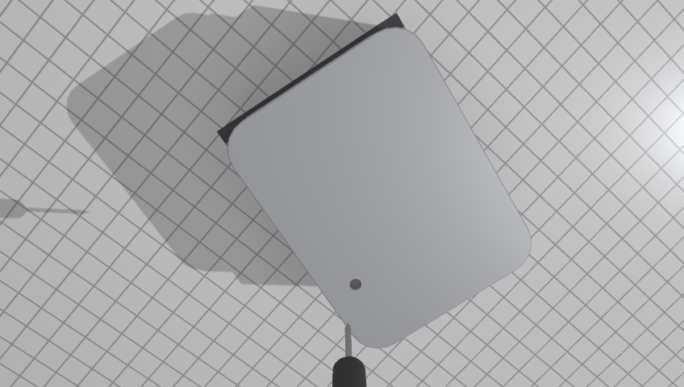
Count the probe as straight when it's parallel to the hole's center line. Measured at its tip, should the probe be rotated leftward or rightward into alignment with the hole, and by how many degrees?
Leftward, 4°

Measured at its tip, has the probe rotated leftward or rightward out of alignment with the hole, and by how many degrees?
Rightward, 4°

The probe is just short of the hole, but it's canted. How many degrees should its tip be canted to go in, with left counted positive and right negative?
+4°

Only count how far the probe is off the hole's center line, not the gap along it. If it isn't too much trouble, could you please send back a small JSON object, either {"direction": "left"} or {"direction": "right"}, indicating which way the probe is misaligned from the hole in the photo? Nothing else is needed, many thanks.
{"direction": "left"}

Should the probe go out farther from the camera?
Yes

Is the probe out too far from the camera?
No

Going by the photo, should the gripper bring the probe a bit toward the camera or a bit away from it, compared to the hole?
A bit away from the camera, 1.1 mm.
